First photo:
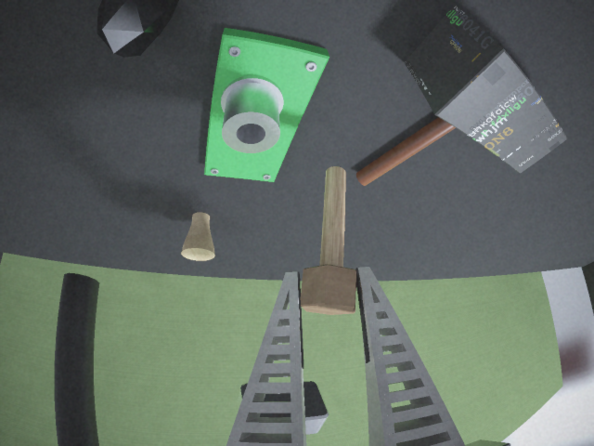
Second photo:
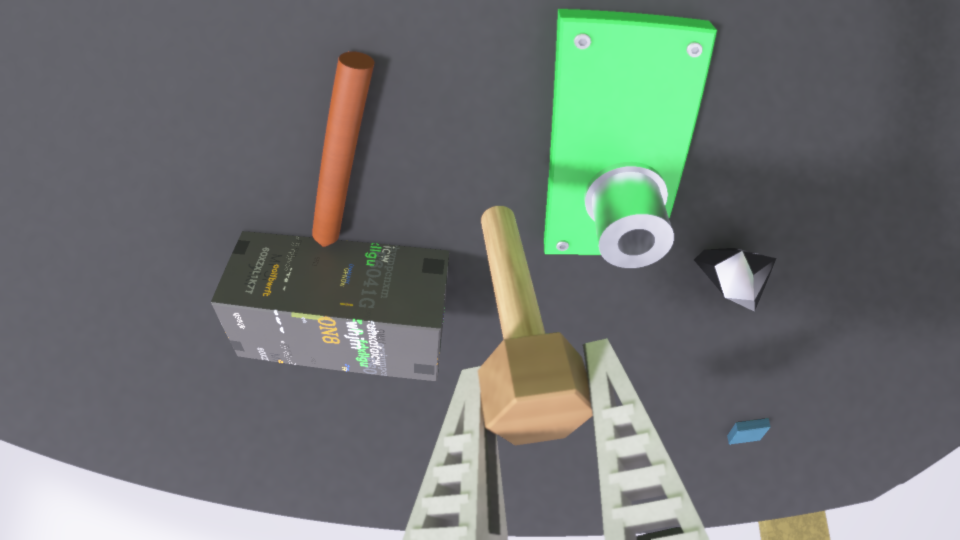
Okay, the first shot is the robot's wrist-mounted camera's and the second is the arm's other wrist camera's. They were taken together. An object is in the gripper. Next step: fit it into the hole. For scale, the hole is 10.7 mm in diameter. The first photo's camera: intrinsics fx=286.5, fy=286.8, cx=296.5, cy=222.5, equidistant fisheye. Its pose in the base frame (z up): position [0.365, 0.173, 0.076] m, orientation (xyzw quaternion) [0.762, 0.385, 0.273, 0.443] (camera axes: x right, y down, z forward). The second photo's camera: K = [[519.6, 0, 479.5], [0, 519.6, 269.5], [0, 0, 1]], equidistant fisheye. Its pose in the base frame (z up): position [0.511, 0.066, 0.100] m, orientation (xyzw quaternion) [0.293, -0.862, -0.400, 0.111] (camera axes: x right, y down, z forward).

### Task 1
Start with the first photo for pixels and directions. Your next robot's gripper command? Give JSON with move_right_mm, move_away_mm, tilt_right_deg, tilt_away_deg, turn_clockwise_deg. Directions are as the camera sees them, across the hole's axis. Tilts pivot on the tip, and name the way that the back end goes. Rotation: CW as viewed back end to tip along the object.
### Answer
{"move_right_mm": -31.5, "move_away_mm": -24.4, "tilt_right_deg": 10, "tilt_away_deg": 0, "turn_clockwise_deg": 0}

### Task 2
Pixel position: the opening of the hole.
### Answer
(250, 134)

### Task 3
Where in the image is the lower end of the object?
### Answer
(335, 171)

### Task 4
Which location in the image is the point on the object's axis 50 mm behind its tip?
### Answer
(329, 288)

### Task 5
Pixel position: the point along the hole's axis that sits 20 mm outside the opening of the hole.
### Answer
(249, 177)

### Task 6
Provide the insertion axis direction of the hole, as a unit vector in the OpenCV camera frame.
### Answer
[-0.08, -0.89, 0.46]

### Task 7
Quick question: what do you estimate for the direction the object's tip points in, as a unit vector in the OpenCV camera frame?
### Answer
[0.10, -0.89, 0.45]

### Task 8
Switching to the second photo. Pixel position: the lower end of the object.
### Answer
(497, 217)

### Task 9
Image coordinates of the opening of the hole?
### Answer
(636, 242)

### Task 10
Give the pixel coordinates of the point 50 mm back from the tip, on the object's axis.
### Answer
(535, 386)

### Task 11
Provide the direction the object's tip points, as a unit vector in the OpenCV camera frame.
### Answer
[-0.12, -0.70, 0.70]

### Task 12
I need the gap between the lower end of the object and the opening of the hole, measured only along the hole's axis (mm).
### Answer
3 mm

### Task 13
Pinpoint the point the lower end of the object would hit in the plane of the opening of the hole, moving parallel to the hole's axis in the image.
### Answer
(497, 210)

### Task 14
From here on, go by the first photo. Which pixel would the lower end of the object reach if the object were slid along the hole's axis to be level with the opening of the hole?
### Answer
(334, 166)
